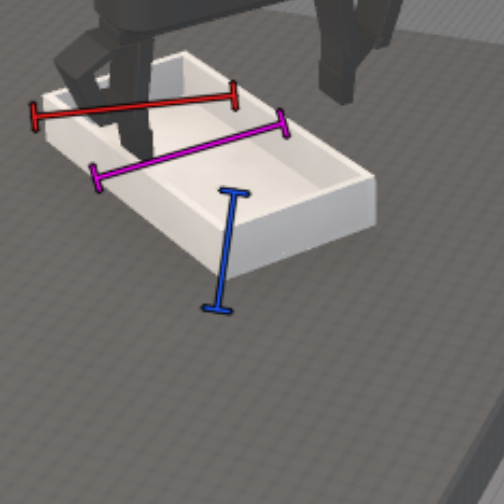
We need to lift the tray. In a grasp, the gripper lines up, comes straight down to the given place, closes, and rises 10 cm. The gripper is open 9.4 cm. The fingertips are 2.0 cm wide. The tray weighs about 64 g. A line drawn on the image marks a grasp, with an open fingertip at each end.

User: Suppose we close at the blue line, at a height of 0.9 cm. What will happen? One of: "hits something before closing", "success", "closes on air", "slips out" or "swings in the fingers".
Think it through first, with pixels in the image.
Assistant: Open fingertips: (217, 309) and (234, 192)
Way in: clear.
The fingers overlap it by 1.5 cm from their tips.
Width at the pads: 1.8 cm
Once gripped, the pads press on it about 20° from head-on.
Weight: about 64 g
Center of mass: (203, 166), 7.8 cm horizontally from the middle of where it's gripped
The pads can hold that.
Answer: success
